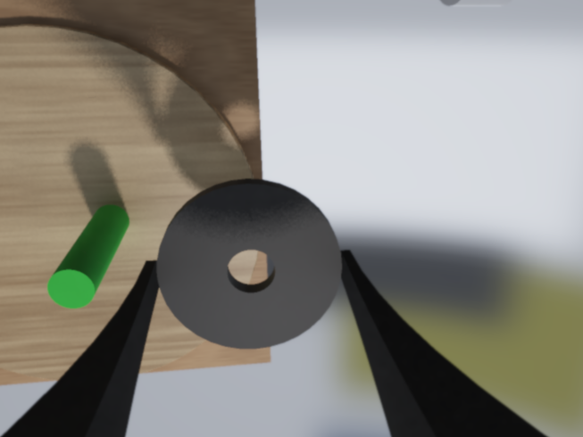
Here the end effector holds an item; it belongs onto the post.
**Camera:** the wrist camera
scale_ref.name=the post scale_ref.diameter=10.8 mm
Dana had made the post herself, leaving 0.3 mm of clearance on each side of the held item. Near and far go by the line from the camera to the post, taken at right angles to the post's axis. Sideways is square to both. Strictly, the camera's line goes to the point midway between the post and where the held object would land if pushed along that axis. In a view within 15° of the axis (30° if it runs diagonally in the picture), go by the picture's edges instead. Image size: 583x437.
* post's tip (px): (71, 289)
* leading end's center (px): (251, 263)
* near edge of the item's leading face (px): (279, 182)
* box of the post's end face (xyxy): [47, 269, 94, 308]
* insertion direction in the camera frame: [-0.14, -0.40, 0.91]
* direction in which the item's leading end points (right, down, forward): [-0.12, -0.37, 0.92]
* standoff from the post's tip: 2.2 mm
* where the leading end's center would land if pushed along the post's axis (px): (251, 259)
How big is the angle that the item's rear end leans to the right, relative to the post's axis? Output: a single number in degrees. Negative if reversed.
-2
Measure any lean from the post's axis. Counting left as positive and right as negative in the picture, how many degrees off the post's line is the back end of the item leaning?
2°
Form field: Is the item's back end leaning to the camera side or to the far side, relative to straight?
The back end leans 2° to the camera side.
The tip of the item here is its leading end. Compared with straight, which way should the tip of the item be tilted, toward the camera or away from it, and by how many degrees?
Toward the camera, 2°
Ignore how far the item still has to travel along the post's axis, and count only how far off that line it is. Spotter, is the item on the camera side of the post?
Yes
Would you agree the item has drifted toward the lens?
Yes
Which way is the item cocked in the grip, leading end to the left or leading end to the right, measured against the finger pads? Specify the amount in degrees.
right, 1°
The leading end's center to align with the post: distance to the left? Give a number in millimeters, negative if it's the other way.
+39.0
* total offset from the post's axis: 43.8 mm
